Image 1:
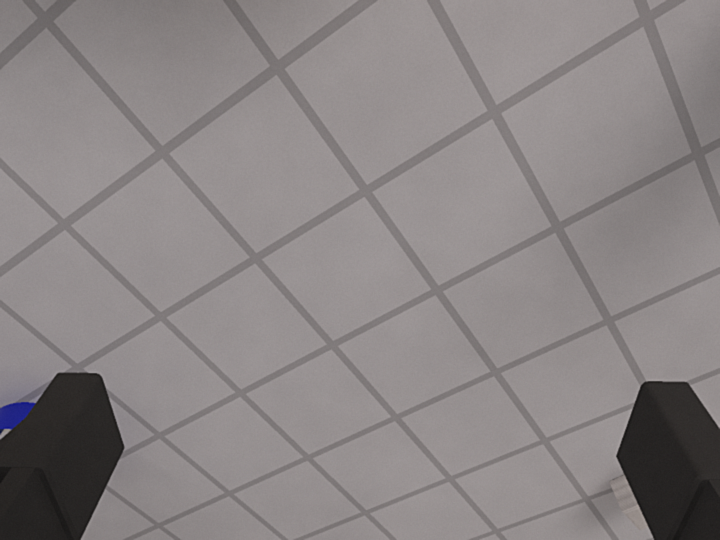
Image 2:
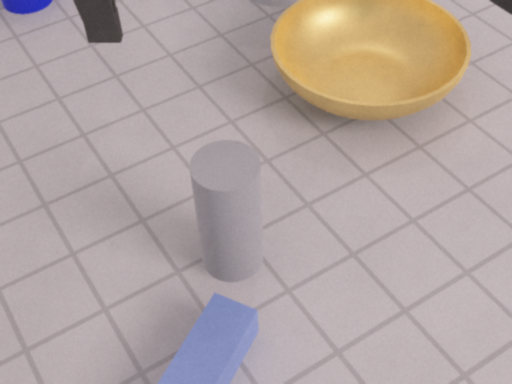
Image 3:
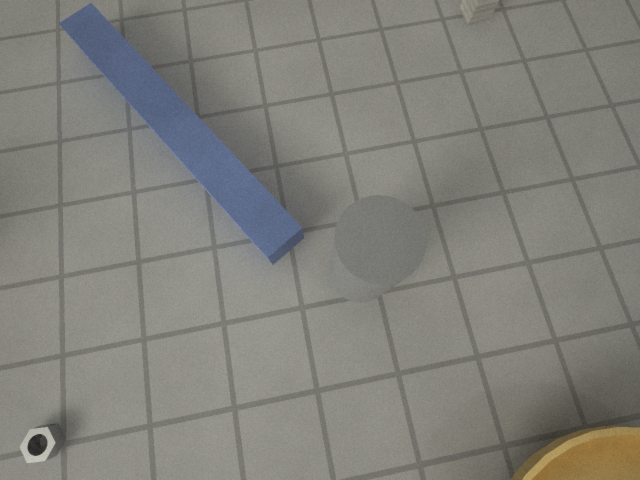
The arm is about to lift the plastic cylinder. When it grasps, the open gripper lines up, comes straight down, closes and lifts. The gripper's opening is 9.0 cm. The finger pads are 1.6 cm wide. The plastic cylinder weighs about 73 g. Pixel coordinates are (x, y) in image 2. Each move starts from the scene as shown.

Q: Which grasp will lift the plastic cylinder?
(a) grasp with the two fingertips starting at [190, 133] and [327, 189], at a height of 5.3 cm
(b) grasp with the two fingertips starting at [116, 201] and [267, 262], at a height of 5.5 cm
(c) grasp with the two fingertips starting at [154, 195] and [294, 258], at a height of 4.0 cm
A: (c)

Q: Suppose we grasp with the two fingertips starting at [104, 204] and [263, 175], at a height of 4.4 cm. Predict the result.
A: A finger catches its edge, and pushes it aside.

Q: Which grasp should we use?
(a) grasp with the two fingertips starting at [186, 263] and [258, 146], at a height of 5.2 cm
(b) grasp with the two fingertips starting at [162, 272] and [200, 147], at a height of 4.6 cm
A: (a)

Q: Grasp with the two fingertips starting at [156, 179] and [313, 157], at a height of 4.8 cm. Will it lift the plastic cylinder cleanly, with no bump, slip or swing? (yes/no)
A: no
